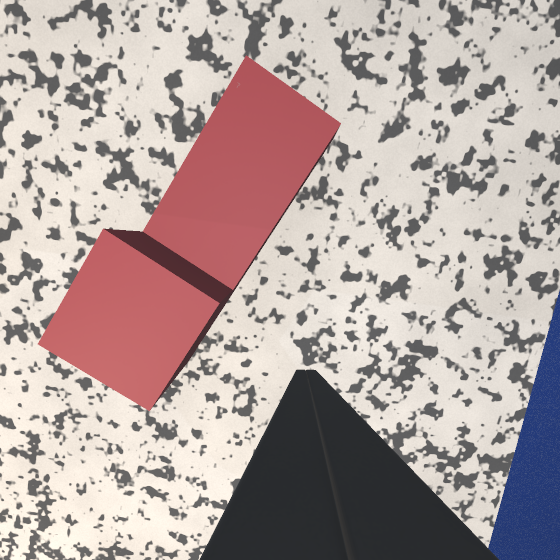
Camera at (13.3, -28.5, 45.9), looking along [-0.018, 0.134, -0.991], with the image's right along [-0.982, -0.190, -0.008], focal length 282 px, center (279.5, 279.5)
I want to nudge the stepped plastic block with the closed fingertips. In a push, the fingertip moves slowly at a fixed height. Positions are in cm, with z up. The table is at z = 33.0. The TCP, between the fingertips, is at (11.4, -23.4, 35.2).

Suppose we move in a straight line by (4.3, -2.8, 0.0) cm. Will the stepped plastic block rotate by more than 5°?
No
